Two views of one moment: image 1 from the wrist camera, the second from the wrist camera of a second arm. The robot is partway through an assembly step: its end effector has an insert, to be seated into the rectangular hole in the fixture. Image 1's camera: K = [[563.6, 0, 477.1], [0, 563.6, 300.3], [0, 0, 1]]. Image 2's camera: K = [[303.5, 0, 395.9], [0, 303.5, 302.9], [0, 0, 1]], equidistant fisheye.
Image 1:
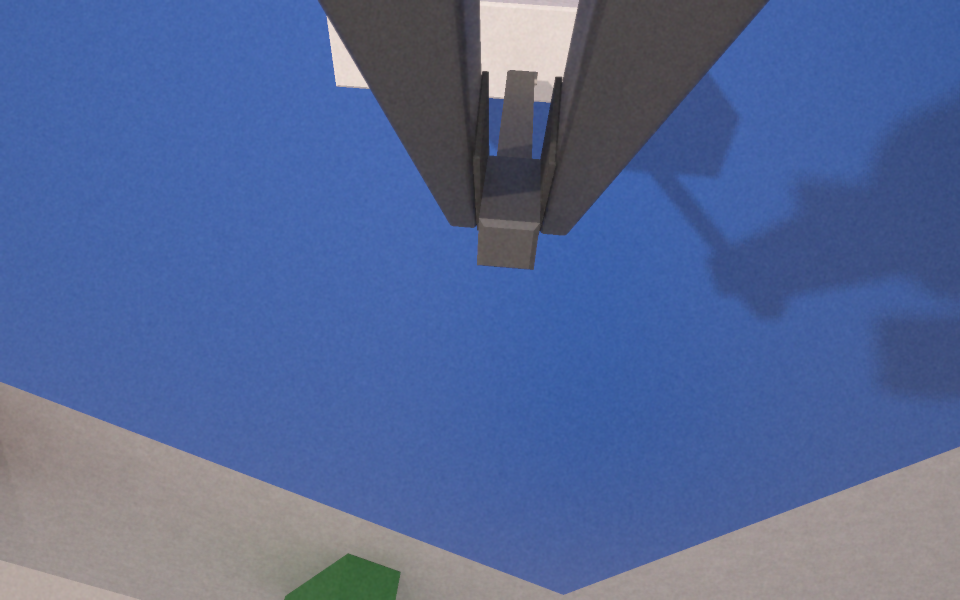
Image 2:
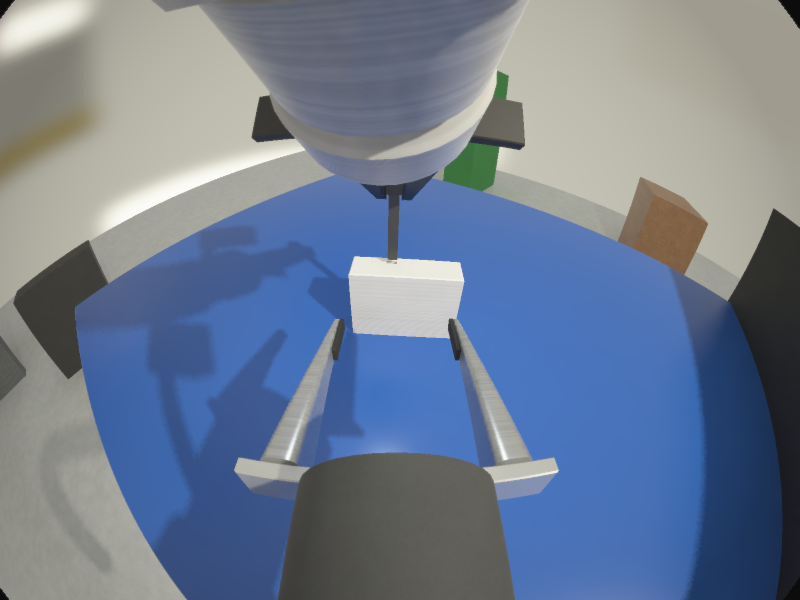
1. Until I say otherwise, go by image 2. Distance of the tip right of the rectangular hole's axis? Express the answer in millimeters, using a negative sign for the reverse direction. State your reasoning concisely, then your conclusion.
Tip at [392, 258], rectangular hole at [391, 262]
Gap along the axis ≈ 4.6 mm
Pushed straight in, it lands at [392, 263]
Its miss has a component of 0.9 px right
Scale that way ≈ 1.27 px/mm
Offset = 0.9 / 1.27 = 0.7 mm
Answer: 0.7
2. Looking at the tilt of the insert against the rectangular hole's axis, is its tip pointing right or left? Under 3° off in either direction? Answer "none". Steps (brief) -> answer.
Tip at [392, 258]
50 mm back along its center line: [394, 198]
If it were straight, that would be at [394, 198]
The difference has a component of 0.5 px left
At about 1.44 px/mm, that's 0.5 / 1.44 = 0.3 mm
Its back end leans asin(0.3 / 50) = 0° that way
Answer: none
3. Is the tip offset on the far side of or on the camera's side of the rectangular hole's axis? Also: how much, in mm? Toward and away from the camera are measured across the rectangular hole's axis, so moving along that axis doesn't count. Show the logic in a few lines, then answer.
Image 2: tip at [392, 258], rectangular hole at [391, 262]
Image 1: tip at [520, 77], rectangular hole at [523, 77]
Let g be the gap along the axis, d the offset away from image 2's camera, and s the offset to the right in image 2
s ≈ 0.7 mm
In image 2 it looks 2.8 mm out along the axis: 0.84 g + 0.54 d = 2.8
In image 1 it looks -0.1 mm out along the axis: 0.37 g + 0.93 d + 0.03 s = -0.1
Solving: g = 4.6 mm, d = -2.0 mm
Answer: 2.0 mm to the camera's side
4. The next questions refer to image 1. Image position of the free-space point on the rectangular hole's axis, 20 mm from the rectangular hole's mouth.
[520, 108]
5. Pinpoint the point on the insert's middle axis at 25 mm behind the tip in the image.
[517, 116]
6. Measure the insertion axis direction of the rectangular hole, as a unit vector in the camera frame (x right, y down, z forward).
[0.09, -0.68, 0.72]
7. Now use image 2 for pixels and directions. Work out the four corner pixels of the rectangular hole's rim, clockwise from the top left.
[386, 260], [396, 261], [396, 263], [386, 263]
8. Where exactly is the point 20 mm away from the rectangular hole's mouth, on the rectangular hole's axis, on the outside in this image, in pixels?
[392, 240]
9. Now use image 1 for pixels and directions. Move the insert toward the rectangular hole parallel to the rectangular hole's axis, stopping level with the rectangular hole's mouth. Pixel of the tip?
[521, 70]
